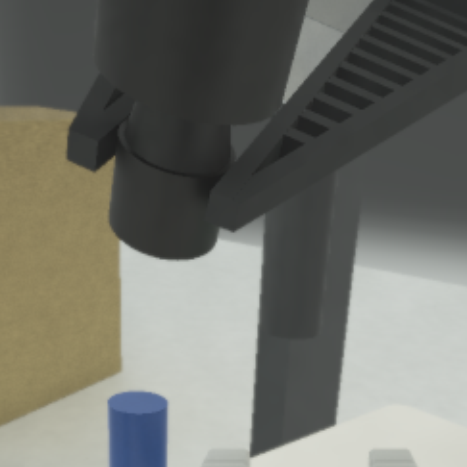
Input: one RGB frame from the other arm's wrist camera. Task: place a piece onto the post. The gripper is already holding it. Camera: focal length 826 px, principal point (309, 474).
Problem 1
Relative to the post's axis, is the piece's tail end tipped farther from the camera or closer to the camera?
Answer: Closer

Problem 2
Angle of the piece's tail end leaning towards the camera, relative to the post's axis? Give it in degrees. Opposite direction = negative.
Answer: 23

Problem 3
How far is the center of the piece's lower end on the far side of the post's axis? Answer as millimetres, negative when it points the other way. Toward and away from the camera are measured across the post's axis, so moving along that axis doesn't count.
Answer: -6
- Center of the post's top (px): (138, 402)
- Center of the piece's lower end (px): (163, 227)
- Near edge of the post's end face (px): (137, 413)
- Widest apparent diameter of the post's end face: 60 px
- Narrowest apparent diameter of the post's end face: 22 px
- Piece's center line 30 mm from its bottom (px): (195, 43)
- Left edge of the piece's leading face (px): (108, 218)
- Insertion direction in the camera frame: [-0.09, 0.89, 0.45]
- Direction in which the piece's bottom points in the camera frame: [-0.28, 0.63, 0.72]
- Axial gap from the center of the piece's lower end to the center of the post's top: 33 mm
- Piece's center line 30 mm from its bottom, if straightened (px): (165, 21)
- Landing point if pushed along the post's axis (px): (161, 414)
